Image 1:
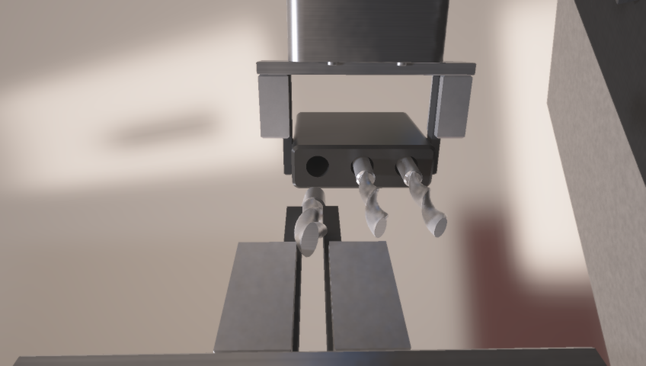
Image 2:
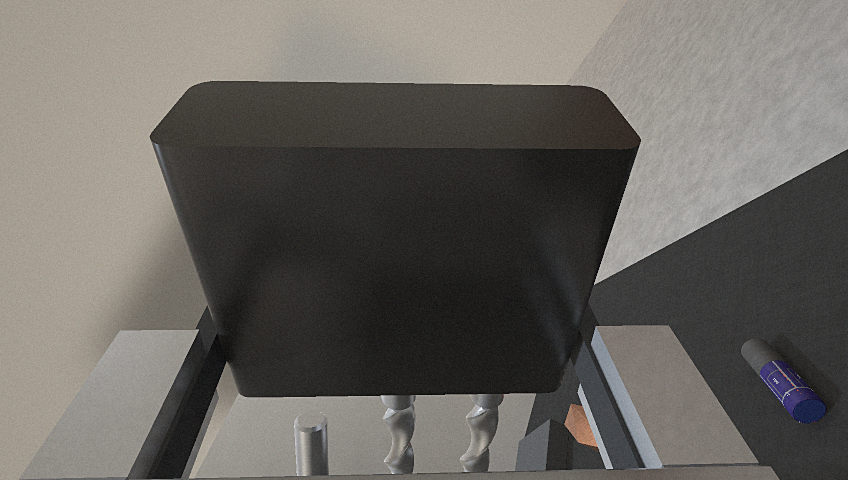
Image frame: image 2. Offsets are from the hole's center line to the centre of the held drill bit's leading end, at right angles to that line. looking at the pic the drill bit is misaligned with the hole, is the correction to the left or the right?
to the right
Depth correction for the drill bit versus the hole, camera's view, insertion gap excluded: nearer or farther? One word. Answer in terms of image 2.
nearer
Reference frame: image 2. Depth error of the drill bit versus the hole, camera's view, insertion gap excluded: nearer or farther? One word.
farther
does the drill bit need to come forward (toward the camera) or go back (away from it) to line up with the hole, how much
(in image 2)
forward, 2.6 mm
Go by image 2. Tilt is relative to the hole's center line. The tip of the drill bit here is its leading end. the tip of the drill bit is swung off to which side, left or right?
right
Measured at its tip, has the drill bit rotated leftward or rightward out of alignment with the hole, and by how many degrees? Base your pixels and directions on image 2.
Rightward, 7°
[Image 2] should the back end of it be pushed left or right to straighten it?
right
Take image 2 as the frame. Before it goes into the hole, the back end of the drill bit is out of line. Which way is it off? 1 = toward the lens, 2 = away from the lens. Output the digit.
1
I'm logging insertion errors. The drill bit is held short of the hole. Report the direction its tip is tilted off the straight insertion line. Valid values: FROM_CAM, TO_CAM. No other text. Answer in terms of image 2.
FROM_CAM
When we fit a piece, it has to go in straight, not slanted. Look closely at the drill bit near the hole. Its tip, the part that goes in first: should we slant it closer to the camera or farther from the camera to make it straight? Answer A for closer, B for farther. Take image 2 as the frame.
A
